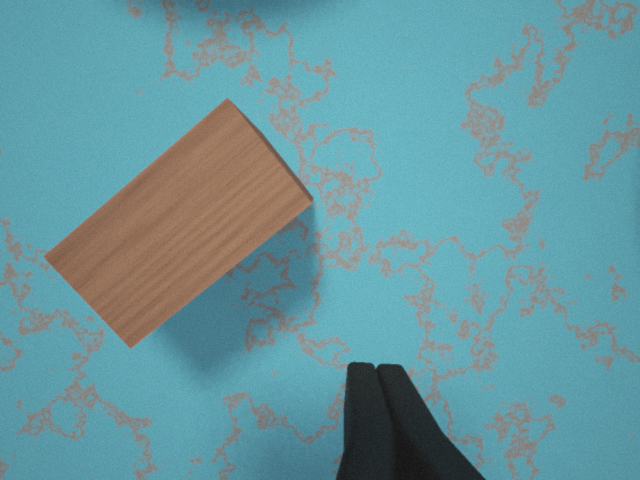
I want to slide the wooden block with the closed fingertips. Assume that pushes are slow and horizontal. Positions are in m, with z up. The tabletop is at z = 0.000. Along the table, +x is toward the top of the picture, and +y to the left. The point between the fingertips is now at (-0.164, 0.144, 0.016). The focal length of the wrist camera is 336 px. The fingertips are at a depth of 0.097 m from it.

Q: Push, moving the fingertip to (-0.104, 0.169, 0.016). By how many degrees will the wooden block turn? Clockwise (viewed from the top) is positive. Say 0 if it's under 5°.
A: -38
